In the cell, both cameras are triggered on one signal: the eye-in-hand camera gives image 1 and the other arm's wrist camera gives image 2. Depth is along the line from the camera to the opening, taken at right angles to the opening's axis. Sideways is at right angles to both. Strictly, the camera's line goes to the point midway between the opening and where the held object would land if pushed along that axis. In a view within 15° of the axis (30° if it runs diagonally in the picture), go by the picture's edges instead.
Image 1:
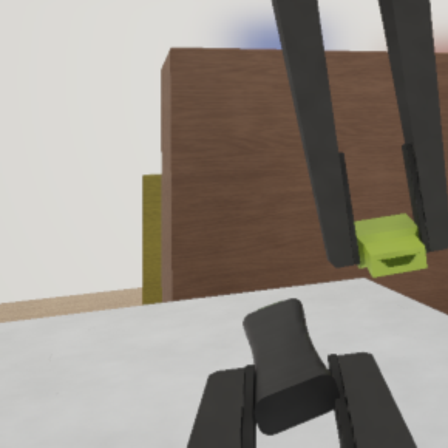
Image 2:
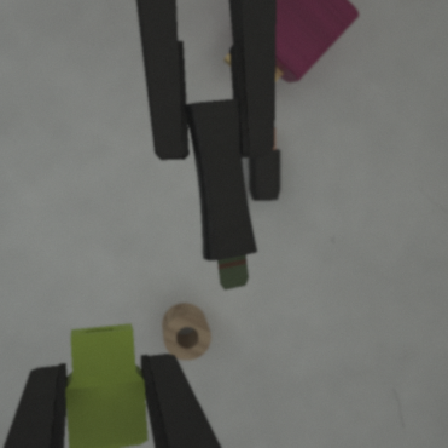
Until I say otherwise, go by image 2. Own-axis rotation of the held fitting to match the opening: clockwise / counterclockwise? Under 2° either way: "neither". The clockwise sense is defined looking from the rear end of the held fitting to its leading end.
Clockwise
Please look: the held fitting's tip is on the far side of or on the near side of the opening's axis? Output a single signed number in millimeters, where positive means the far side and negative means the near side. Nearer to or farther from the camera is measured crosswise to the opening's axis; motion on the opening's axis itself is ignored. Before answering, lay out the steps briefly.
Image 2: leading end at (234, 287), opening at (101, 329)
Image 1: leading end at (270, 306), opening at (399, 261)
Let g be the gap along the axis, d the offset away from image 2's camera, and s the offset to the right in image 2
s ≈ 31.1 mm
In image 2 it looks 6.4 mm out along the axis: 0.97 g + 0.25 d - 0.04 s = 6.4
In image 1 it looks -9.0 mm out along the axis: 0.43 g + 0.73 d - 0.54 s = -9.0
Solving: g = 6.0 mm, d = 7.1 mm
So: 7.1
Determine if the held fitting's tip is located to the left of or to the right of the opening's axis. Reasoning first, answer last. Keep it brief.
Leading end at (234, 287), opening at (101, 329)
Gap along the axis ≈ 5.9 mm
Pushed straight in, it lands at (236, 312)
Its miss has a component of 135.4 px right
Scale that way ≈ 4.36 px/mm
Offset = 135.4 / 4.36 = 31.1 mm
So: Right
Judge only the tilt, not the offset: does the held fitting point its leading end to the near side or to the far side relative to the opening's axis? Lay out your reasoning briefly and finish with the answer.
If it were straight, the held fitting would be seen about 79° from end-on
It's seen about 73° from end-on
Its rear end leans 79 - 73 = 6° to the near side, so its leading end points to the far side
So: Far side
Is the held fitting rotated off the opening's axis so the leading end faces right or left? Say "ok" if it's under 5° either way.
ok
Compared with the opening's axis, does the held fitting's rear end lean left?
Yes
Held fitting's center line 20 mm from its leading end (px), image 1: (280, 341)
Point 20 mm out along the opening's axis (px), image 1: (423, 296)
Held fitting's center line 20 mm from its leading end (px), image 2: (223, 203)
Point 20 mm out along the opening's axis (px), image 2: (96, 238)
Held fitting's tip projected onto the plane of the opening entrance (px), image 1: (269, 295)
